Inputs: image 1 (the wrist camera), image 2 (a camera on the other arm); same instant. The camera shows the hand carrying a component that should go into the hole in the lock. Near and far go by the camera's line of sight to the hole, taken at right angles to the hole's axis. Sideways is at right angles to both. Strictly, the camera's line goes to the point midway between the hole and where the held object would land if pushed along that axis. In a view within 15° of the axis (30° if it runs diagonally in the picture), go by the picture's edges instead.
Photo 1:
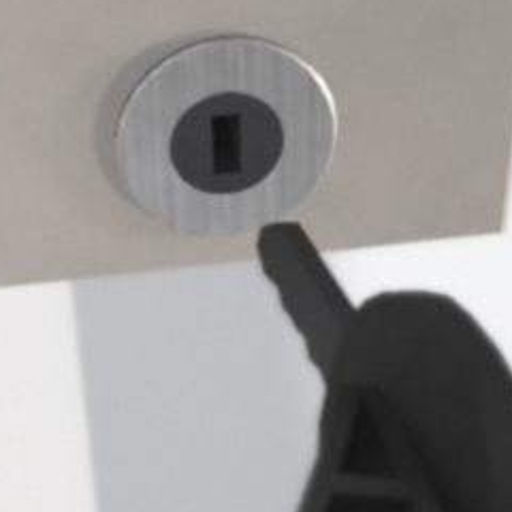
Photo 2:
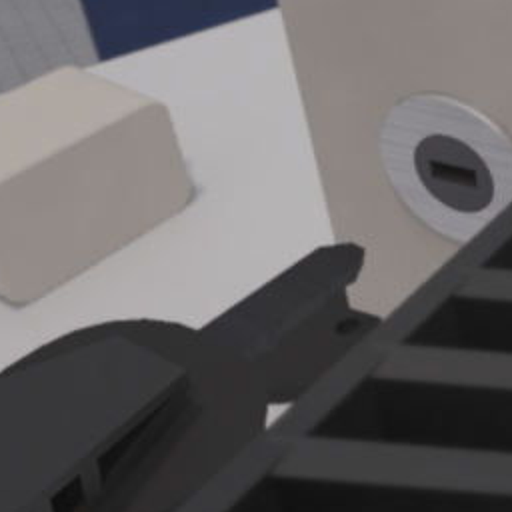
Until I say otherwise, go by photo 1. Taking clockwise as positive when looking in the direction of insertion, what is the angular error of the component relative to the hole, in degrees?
13°

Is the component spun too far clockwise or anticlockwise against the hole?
clockwise
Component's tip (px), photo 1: x=269, y=236
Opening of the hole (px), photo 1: x=226, y=144
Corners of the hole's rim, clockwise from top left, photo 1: x=210, y=116, x=239, y=112, x=241, y=172, x=213, y=175
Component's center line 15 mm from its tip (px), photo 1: x=323, y=325
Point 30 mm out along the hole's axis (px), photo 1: x=270, y=304
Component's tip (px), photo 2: x=357, y=253
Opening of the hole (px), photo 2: x=453, y=174
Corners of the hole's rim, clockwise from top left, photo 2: x=429, y=159, x=475, y=170, x=478, y=189, x=432, y=177
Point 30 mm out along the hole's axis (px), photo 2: x=296, y=324
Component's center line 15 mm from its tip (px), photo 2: x=263, y=321
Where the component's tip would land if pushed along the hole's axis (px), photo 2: x=452, y=164
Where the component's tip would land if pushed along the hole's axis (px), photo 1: x=241, y=143

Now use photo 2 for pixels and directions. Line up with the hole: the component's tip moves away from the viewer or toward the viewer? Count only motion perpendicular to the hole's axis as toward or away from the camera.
Away

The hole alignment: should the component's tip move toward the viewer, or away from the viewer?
Away
